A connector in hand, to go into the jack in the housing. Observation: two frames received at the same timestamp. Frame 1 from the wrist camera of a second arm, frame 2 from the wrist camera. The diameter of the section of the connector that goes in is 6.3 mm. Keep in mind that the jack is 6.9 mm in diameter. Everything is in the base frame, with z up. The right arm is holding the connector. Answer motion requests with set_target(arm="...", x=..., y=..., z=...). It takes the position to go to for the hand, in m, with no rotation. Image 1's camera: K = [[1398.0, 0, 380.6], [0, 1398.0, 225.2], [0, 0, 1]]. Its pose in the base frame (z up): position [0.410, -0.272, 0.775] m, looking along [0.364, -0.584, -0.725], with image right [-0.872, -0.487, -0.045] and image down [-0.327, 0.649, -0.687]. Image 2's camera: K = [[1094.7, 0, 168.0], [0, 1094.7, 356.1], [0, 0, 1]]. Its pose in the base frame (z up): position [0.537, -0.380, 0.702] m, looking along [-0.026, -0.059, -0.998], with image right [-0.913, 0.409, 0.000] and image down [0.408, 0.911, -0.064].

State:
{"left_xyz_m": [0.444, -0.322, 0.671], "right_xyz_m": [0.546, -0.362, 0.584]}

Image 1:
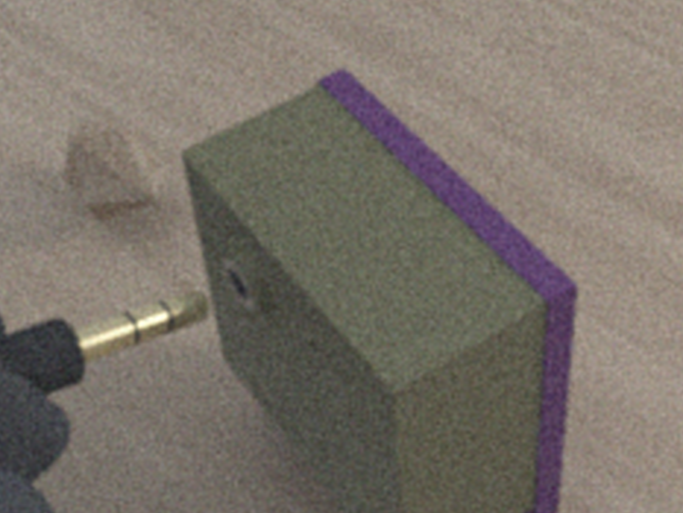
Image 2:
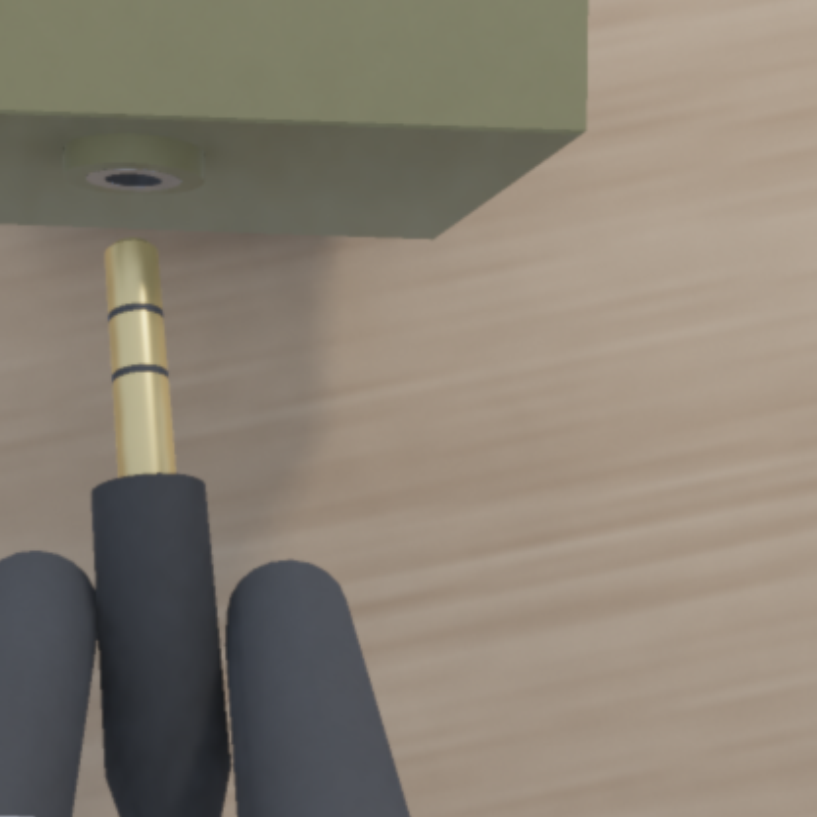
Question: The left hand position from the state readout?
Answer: [0.444, -0.322, 0.671]

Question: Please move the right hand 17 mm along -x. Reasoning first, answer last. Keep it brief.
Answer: Now at [0.546, -0.362, 0.584]
Move by [-0.017, 0.000, 0.000]
x: 0.546 - 0.017 = 0.529
y: -0.362 + 0.000 = -0.362
z: 0.584 + 0.000 = 0.584
Answer: set_target(arm="right", x=0.529, y=-0.362, z=0.584)
